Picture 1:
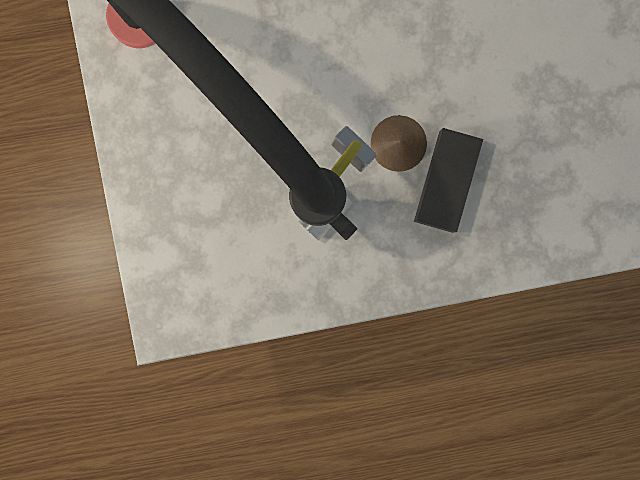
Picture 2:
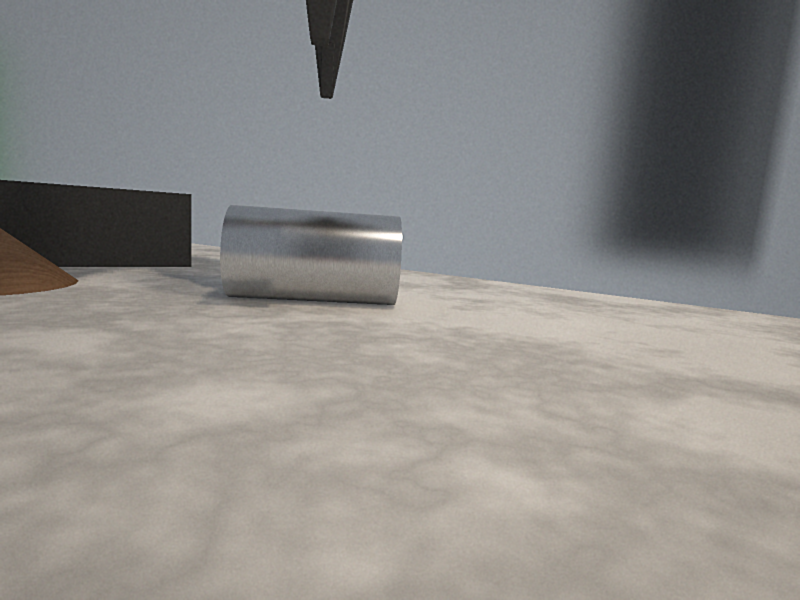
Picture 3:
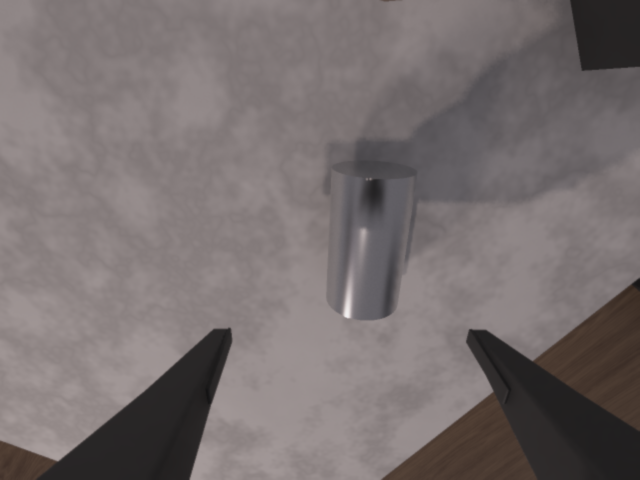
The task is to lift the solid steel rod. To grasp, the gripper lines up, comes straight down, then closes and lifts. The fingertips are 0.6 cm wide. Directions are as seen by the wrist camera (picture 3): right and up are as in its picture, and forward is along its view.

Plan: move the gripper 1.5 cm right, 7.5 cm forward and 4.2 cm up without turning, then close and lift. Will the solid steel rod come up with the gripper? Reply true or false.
true

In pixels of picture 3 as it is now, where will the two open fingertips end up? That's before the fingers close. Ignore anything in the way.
(296, 219) and (434, 220)

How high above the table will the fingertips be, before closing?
0.8 cm

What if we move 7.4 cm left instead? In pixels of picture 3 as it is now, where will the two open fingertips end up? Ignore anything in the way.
(1, 334) and (238, 335)

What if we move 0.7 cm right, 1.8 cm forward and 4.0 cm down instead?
(263, 427) and (464, 427)

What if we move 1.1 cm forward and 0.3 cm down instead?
(240, 333) and (453, 333)

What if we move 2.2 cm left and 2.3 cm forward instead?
(191, 317) and (385, 318)

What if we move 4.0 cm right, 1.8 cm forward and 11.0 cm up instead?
(351, 26) and (551, 30)

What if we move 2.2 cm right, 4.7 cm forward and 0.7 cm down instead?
(306, 320) and (469, 321)

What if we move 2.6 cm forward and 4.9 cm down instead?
(249, 438) and (438, 437)

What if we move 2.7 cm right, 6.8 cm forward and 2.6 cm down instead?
(318, 346) and (461, 346)
